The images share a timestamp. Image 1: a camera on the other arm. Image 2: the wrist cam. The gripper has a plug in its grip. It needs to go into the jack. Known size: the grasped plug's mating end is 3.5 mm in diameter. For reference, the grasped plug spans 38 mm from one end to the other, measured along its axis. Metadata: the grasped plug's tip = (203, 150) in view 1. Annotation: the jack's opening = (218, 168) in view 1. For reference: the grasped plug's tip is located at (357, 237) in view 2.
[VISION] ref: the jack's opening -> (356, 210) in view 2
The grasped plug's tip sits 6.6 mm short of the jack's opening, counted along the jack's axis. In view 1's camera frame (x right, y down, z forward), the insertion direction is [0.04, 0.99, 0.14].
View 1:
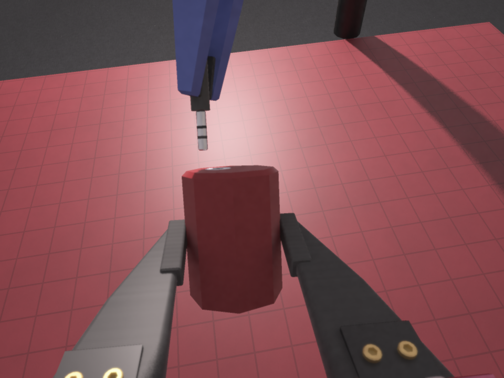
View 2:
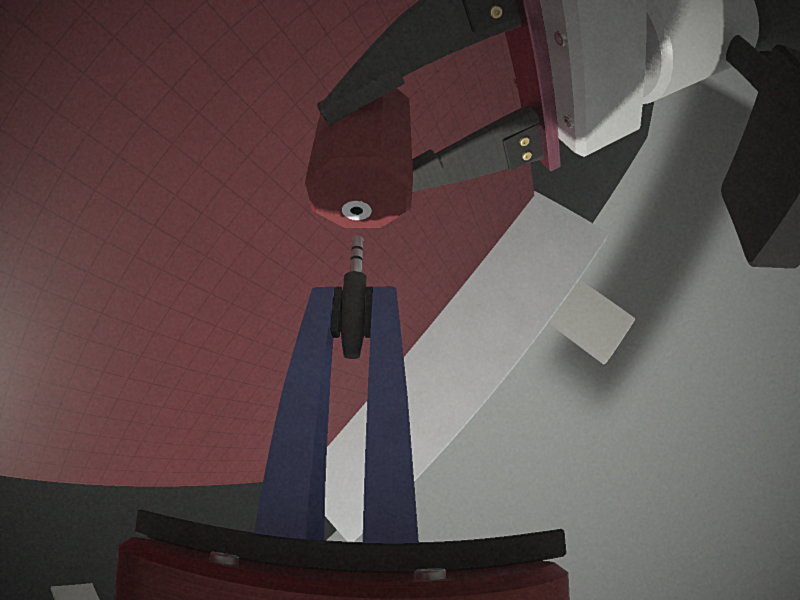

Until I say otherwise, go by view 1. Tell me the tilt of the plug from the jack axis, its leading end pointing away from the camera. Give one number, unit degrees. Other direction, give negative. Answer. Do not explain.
0
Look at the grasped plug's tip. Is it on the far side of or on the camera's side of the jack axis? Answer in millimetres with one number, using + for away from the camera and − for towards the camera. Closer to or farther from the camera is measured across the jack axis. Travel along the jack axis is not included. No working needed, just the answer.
1.9
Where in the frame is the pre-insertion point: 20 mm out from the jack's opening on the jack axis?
(214, 111)
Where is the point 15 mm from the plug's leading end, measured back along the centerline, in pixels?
(200, 107)
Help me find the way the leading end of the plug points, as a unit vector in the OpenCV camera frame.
[0.04, 0.99, 0.14]
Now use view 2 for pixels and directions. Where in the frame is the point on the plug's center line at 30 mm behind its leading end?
(352, 328)
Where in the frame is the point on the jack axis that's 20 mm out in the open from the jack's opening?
(352, 265)
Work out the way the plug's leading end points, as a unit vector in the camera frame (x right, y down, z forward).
[-0.01, -0.90, 0.43]
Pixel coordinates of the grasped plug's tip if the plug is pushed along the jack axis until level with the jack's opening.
(358, 221)
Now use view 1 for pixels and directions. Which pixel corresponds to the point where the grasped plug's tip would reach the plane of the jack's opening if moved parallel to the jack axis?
(204, 169)
